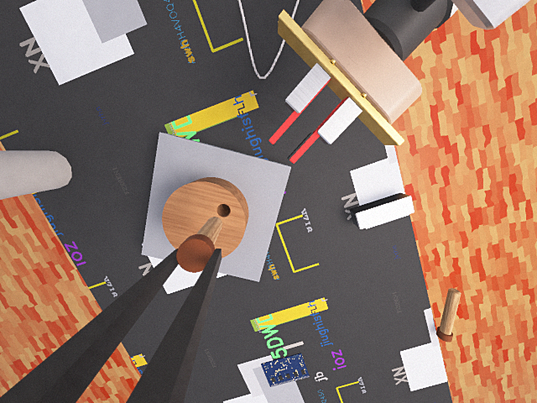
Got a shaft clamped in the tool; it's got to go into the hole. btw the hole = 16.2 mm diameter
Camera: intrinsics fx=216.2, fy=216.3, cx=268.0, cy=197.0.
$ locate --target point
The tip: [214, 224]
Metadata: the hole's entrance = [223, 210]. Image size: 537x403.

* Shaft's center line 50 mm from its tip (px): [205, 238]
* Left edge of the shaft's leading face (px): [209, 224]
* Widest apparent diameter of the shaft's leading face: 12 px
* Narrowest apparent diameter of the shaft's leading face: 11 px
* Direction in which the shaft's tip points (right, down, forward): [-0.11, -0.10, 0.99]
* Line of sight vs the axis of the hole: 20°
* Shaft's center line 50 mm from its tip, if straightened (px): [199, 245]
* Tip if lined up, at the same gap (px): [214, 222]
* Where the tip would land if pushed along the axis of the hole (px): [223, 212]
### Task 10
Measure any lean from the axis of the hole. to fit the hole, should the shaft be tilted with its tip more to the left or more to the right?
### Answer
right
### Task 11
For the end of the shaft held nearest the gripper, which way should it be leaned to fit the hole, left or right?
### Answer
left
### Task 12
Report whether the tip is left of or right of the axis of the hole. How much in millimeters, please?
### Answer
0.0 mm
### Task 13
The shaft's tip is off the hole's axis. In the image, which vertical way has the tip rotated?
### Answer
Down
